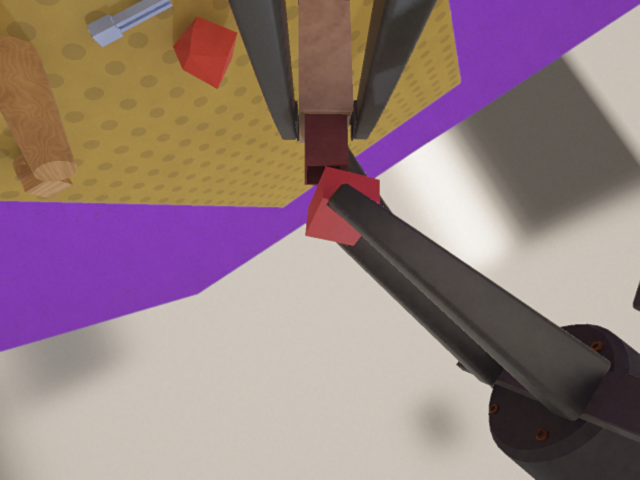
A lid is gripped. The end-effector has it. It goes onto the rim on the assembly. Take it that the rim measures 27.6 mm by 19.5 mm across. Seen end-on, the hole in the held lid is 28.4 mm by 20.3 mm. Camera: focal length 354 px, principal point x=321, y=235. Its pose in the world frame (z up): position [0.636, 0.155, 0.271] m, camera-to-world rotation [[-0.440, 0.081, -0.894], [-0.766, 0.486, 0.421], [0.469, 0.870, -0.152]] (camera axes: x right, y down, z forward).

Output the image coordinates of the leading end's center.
x=341, y=194
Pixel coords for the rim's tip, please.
x=324, y=175
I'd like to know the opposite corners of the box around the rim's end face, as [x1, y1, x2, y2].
[304, 164, 348, 185]
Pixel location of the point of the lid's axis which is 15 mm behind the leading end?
x=340, y=220
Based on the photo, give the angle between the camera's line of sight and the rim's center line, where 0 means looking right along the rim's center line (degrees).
69 degrees
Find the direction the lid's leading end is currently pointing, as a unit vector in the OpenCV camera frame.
[0.08, -0.86, 0.50]
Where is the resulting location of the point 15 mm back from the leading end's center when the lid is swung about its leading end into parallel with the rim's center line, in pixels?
x=342, y=224
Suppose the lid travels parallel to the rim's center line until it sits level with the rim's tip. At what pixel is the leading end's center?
x=341, y=175
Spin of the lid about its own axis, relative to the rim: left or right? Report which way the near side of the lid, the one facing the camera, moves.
right
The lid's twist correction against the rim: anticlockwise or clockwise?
The twist correction is anticlockwise.
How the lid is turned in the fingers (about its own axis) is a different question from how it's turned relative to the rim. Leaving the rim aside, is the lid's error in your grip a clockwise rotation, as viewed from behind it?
Yes
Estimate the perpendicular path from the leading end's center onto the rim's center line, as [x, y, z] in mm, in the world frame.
[3.9, 5.7, -3.6]
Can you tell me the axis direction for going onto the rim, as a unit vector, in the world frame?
[-0.25, -0.38, -0.89]
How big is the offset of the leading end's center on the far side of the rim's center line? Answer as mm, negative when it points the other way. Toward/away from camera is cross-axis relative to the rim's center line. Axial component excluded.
0.8
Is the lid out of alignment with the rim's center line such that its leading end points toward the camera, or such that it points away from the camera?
away
